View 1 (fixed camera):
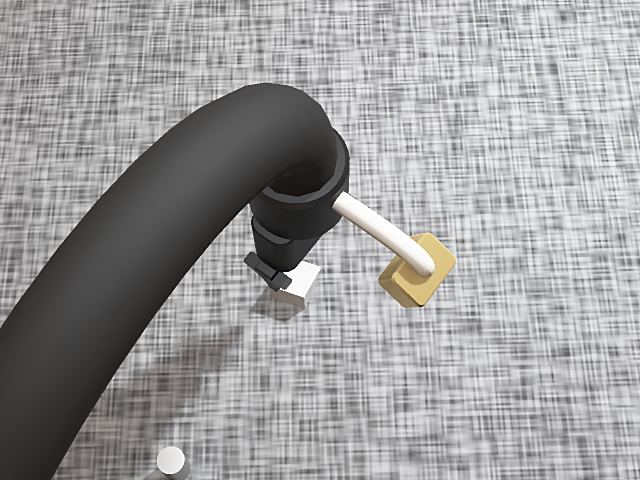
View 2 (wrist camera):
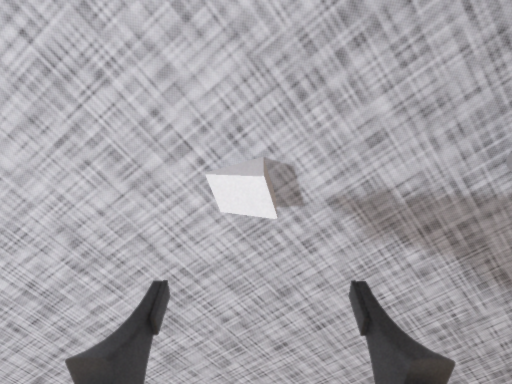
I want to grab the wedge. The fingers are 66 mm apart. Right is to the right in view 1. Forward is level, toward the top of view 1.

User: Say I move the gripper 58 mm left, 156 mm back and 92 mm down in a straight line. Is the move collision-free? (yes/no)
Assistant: yes
